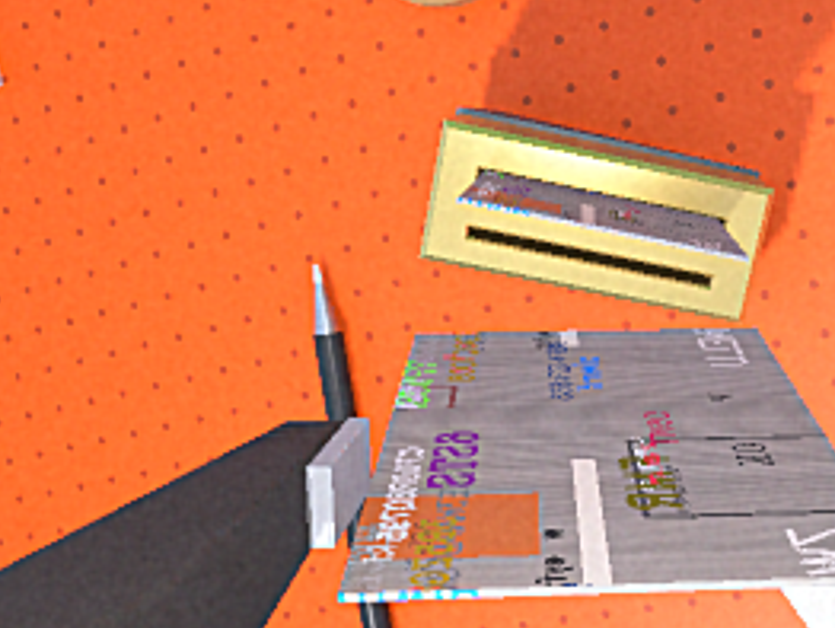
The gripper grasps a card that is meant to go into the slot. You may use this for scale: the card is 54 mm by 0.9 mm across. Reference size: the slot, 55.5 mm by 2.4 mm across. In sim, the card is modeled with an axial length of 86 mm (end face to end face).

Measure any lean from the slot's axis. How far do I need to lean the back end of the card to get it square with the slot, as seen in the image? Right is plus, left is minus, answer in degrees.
-3°
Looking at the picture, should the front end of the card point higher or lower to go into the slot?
lower
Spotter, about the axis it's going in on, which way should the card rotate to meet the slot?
Clockwise
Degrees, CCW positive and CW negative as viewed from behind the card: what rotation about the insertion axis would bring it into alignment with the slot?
-12°
